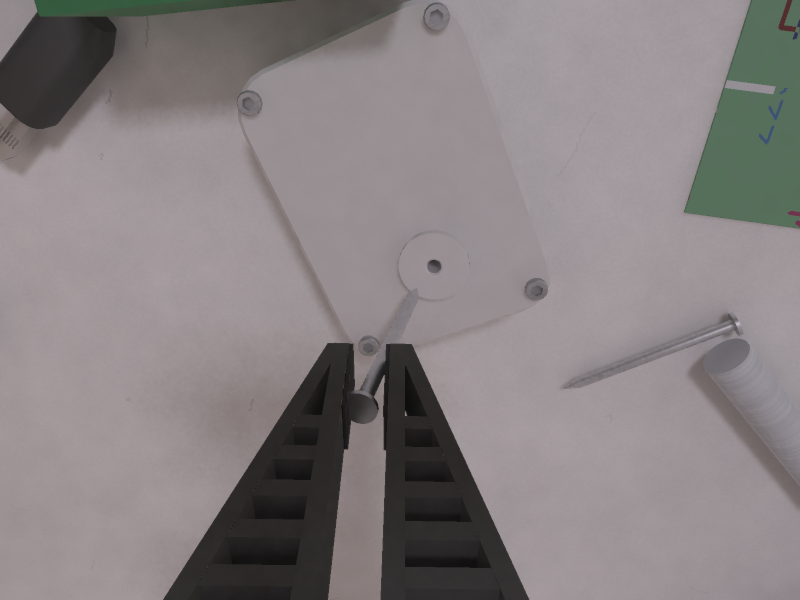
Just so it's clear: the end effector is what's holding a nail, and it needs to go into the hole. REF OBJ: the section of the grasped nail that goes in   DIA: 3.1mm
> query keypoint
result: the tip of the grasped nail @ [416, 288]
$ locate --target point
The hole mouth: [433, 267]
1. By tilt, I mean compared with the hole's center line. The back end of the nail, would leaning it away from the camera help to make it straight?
No
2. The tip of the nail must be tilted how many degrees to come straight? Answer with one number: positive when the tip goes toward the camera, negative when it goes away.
-4°
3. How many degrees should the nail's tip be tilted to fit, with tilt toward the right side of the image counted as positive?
-8°
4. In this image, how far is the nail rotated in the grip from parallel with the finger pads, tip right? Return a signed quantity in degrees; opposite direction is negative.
13
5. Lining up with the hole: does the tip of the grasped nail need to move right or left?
right
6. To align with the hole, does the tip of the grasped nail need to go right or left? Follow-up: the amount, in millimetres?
4 mm right
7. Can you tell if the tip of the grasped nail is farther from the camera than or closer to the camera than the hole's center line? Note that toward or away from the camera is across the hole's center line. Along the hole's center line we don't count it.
farther
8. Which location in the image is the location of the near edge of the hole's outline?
[434, 260]
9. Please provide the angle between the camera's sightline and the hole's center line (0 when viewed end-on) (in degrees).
21
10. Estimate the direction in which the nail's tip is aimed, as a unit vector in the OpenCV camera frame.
[0.23, -0.44, 0.87]
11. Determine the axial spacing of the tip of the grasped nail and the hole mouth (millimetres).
0
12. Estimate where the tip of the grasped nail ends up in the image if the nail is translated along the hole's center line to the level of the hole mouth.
[416, 288]
